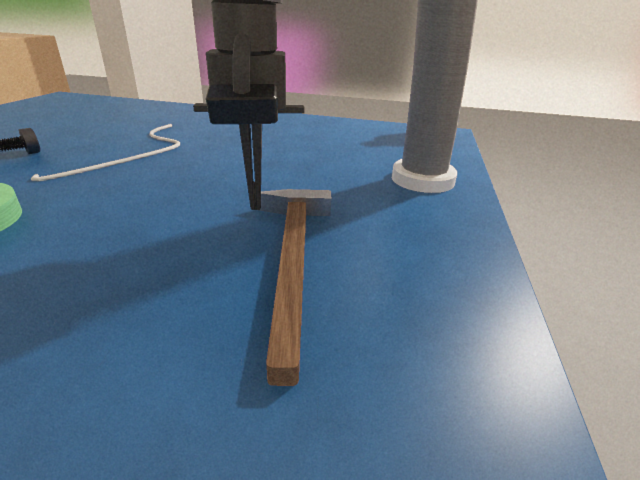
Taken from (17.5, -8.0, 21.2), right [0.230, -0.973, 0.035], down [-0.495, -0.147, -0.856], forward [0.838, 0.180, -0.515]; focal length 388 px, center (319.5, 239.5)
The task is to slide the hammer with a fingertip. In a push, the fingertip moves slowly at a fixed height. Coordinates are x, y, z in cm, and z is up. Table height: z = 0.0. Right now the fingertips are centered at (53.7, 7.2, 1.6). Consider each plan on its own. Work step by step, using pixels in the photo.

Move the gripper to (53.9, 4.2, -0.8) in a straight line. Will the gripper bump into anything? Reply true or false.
Path of the gripper's tip: (255, 209) to (282, 231)
Height above the table: 1.6 cm to -0.8 cm
After 2.7 cm, a finger hits the table at (274, 223).
Answer: true

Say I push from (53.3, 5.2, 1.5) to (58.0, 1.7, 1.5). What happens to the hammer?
Center of mass: (299, 210)
Path: (271, 214) to (313, 201)
Looking along the push, its line passes 0.3 cm left of the center of mass.
That leaves almost no lever to turn it.
Answer: It slides along with almost no turn.

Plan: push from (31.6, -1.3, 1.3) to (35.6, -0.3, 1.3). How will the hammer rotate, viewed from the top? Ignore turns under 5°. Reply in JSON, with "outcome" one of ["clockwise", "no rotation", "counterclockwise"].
Center of mass: (299, 210)
Path: (254, 390) to (262, 340)
Looking along the push, its line passes 1.8 cm left of the center of mass.
The fingertip meets that side 89° from head-on, so it slides along it, and the force ends up near the center of mass.
Answer: {"outcome": "no rotation"}

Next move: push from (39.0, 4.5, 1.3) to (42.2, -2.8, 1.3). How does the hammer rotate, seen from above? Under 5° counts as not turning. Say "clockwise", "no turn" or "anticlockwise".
Center of mass: (299, 210)
Path: (219, 298) to (319, 289)
Looking along the push, its line passes 14.9 cm right of the center of mass.
Pushing on the right turns it counterclockwise.
Answer: anticlockwise

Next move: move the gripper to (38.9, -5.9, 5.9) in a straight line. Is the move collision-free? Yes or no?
Path of the gripper's tip: (255, 209) to (354, 271)
Height above the table: 1.6 cm to 5.9 cm
Nothing is in the way.
Answer: Yes
